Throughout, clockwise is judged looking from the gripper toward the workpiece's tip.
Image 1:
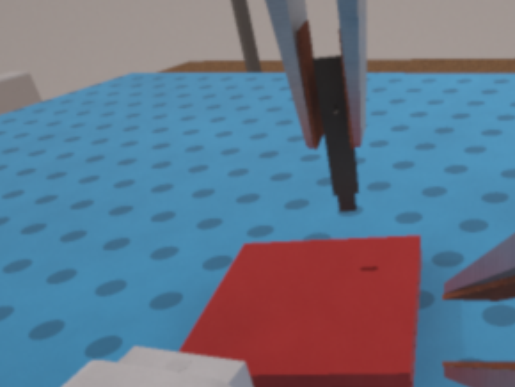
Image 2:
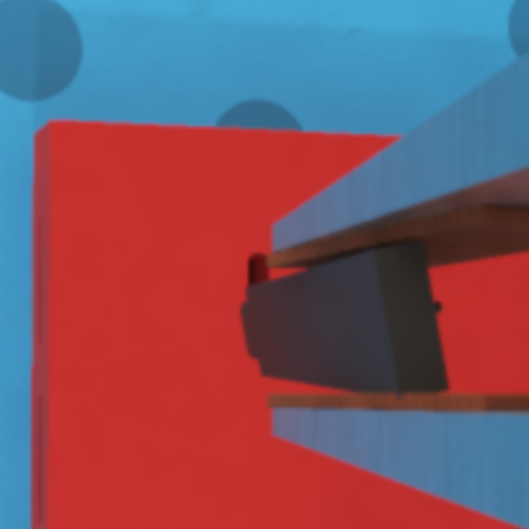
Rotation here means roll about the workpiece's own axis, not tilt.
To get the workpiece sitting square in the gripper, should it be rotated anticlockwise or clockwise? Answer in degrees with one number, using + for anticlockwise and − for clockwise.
-11
